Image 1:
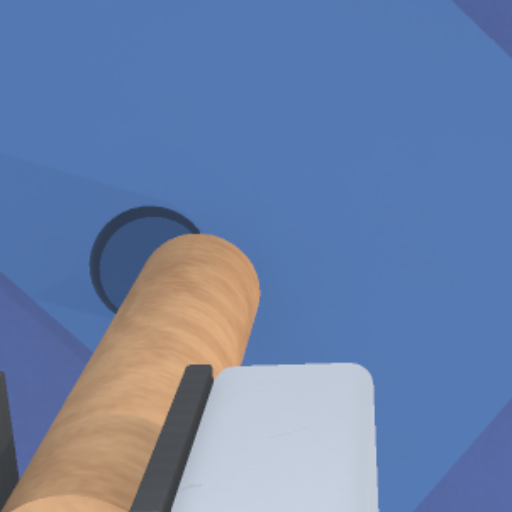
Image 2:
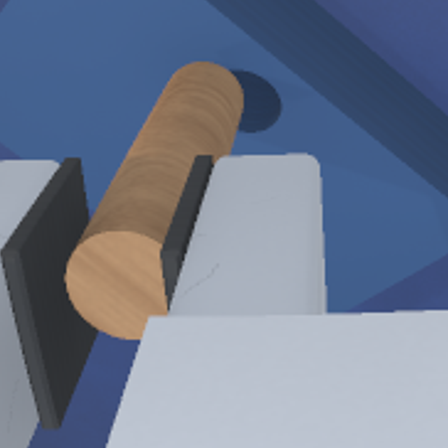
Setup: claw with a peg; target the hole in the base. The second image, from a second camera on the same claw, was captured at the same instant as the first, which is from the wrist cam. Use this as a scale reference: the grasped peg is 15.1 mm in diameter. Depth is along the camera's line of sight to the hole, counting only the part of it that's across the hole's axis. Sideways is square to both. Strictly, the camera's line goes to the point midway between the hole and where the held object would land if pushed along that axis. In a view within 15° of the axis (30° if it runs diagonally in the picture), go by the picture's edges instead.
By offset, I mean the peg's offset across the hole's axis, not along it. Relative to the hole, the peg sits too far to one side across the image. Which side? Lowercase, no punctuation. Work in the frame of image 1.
right
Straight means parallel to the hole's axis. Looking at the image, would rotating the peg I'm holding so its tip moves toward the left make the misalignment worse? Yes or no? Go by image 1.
No
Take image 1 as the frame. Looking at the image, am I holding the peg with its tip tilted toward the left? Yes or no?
No
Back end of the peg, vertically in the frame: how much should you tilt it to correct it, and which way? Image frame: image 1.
20°, up
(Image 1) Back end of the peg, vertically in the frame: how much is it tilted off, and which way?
20°, down
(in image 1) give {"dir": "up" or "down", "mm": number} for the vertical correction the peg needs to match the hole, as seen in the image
{"dir": "up", "mm": 3}
